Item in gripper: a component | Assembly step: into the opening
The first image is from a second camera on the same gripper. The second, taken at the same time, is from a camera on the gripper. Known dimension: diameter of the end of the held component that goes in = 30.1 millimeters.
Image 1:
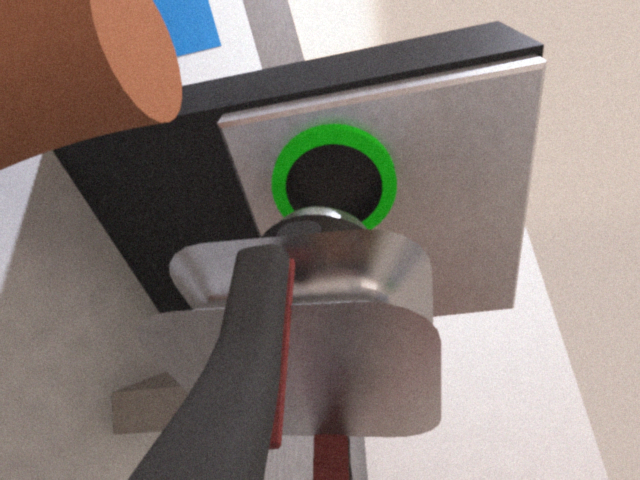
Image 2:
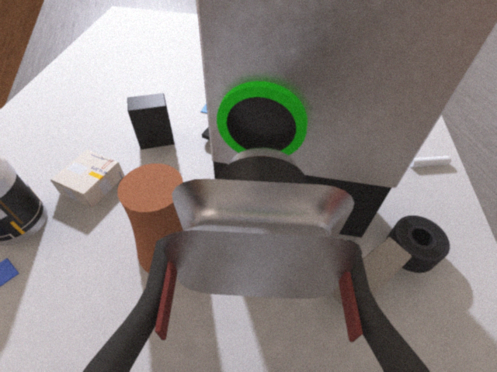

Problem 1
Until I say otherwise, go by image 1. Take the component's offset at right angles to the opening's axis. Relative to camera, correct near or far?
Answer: Near
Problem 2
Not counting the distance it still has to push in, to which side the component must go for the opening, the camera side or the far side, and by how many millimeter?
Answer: To the camera side, 5.1 mm.
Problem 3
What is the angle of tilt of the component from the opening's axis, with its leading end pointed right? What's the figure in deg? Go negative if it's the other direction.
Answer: 3
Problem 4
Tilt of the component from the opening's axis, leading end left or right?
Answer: right
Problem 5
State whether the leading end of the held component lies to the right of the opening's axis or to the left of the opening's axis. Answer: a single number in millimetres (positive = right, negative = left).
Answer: -2.5
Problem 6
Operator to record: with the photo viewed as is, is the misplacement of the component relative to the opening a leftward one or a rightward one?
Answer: Leftward
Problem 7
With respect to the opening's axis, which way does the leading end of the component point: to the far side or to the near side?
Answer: near side
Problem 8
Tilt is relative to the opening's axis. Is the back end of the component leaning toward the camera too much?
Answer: No
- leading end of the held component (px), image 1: (322,244)
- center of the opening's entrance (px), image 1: (333,190)
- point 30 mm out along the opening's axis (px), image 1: (331,245)
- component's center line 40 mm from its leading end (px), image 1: (305,372)
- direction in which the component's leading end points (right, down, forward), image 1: [0.09, -0.71, 0.70]
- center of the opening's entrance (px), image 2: (260,127)
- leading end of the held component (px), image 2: (262,171)
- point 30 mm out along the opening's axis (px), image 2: (249,175)
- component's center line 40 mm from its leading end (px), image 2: (258,263)
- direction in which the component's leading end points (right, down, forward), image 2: [0.04, -0.82, 0.57]
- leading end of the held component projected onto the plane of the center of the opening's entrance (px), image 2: (269,135)
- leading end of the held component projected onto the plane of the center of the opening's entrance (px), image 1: (325,202)
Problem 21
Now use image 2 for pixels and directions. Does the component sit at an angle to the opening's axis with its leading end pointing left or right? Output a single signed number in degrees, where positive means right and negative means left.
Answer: -7
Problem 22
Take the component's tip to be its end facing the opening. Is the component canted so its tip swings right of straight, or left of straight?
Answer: Left
